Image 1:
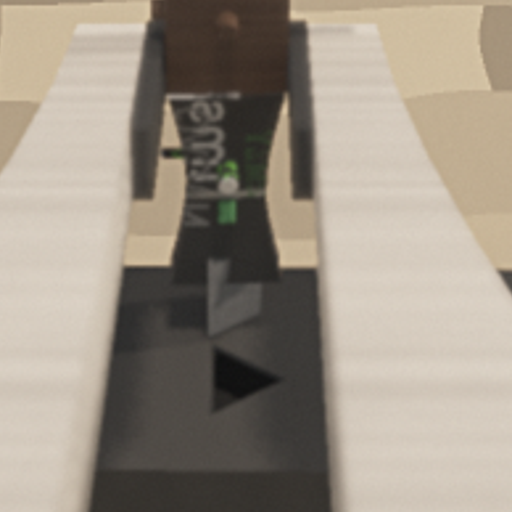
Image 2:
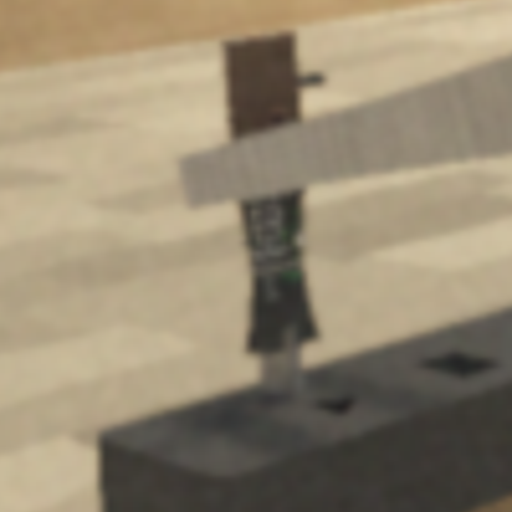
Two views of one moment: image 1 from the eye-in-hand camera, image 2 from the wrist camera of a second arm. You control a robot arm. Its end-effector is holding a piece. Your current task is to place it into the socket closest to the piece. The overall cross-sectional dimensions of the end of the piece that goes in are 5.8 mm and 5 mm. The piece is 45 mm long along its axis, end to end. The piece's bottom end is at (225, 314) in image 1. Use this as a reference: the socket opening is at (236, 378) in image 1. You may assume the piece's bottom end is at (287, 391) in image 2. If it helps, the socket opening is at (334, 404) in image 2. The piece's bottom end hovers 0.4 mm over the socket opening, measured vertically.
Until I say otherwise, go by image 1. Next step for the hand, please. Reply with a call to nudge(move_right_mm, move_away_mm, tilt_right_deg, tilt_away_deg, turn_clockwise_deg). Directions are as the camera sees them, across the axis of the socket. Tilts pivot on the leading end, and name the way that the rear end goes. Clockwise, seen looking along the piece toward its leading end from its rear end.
nudge(1.1, -7.2, 0, -5, 3)
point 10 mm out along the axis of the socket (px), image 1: (237, 306)
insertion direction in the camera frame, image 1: [-0.02, 0.82, 0.58]
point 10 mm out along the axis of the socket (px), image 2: (333, 326)
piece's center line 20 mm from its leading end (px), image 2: (274, 235)
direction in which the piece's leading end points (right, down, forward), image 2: [0.08, 0.99, 0.06]
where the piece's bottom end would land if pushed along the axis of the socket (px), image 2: (287, 394)
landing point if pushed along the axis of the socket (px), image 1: (225, 317)
